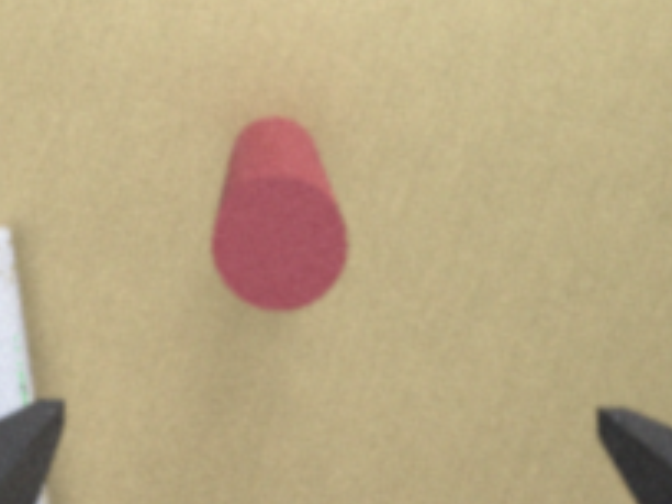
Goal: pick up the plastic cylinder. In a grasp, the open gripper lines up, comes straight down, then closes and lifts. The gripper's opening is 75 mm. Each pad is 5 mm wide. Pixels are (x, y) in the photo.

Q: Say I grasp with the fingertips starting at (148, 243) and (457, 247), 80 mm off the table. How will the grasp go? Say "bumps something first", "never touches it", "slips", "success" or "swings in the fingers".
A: success
